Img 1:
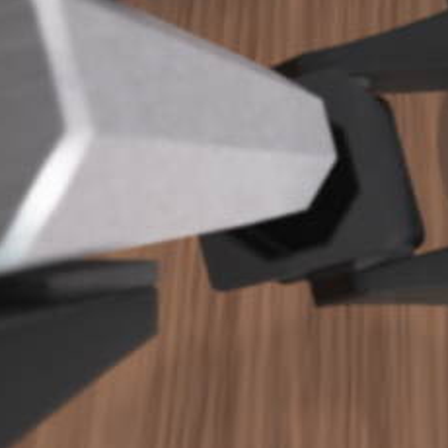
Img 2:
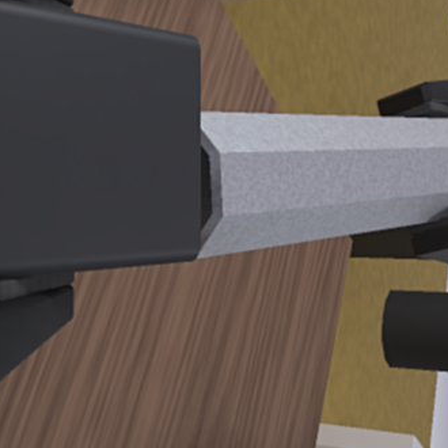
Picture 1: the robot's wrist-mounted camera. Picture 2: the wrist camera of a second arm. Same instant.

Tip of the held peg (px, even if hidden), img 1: [261, 146]
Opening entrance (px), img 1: [278, 179]
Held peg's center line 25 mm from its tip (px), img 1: [225, 142]
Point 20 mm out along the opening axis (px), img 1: [251, 174]
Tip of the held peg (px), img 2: [166, 186]
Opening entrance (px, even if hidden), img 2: [130, 151]
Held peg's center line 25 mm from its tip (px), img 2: [266, 179]
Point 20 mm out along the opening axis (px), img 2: [218, 156]
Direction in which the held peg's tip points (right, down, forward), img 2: [-0.69, 0.05, -0.72]
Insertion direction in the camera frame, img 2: [-0.69, 0.00, -0.73]
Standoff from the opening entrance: 8 mm
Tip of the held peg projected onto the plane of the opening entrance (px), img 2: [130, 186]
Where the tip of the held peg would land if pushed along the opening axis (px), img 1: [271, 150]
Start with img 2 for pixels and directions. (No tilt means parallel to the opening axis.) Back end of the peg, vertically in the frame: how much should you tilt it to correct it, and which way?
3°, down
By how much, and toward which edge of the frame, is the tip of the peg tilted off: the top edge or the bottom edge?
3° toward the bottom edge
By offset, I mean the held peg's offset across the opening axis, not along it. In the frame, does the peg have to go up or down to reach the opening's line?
It has to go up in the frame.
